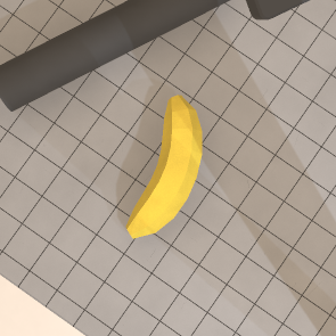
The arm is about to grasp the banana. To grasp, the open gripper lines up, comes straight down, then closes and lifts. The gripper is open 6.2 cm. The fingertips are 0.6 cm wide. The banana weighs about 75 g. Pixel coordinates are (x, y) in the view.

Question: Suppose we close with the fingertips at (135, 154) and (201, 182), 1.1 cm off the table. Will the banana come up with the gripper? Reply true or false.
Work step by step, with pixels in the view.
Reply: Way in: clear.
The fingers overlap it by 2.0 cm from their tips.
Width at the pads: 3.5 cm
Once gripped, the pads press on it about 5° from head-on.
Weight: about 75 g
Center of mass: (171, 169), 0.5 cm horizontally from the middle of where it's gripped
The pads can hold that.
Answer: true
